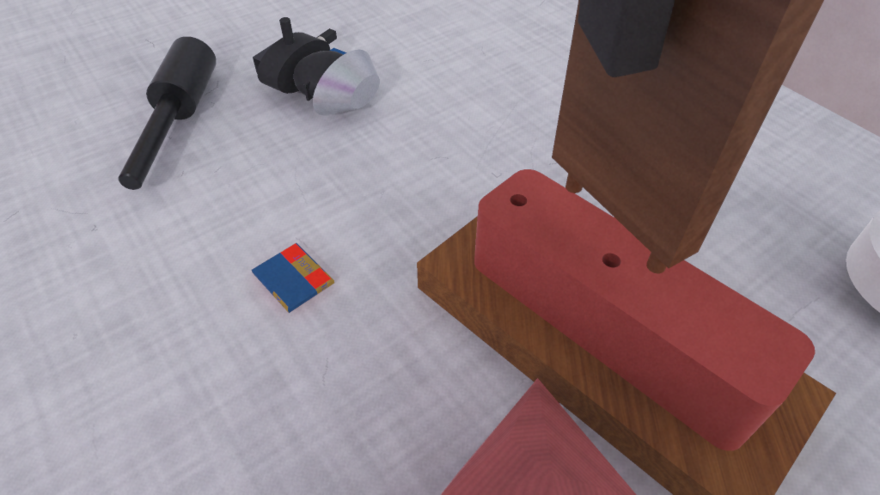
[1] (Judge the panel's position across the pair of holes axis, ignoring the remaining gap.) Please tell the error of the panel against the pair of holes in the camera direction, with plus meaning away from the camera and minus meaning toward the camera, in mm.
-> -2.1 mm
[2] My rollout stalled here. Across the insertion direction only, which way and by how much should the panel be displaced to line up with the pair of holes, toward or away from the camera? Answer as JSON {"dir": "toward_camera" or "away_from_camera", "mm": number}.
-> {"dir": "away_from_camera", "mm": 2.1}
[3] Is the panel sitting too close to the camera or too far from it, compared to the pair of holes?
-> Too close
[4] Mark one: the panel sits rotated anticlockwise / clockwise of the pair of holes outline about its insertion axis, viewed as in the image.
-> clockwise
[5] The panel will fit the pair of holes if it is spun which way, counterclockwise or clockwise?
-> counterclockwise
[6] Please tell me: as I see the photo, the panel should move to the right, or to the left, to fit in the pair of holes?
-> To the left
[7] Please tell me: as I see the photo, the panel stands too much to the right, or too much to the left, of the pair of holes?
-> Too much to the right
